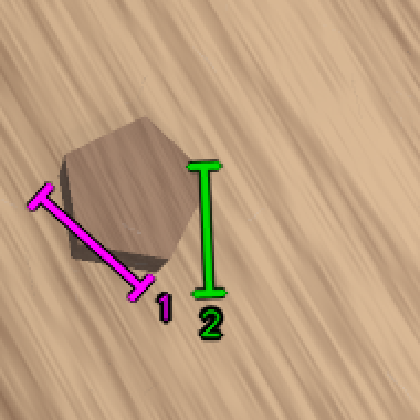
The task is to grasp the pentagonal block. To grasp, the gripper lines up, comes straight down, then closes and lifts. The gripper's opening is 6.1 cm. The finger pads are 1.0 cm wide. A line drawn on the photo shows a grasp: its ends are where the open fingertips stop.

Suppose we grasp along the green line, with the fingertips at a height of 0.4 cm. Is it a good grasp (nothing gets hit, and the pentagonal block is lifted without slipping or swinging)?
No
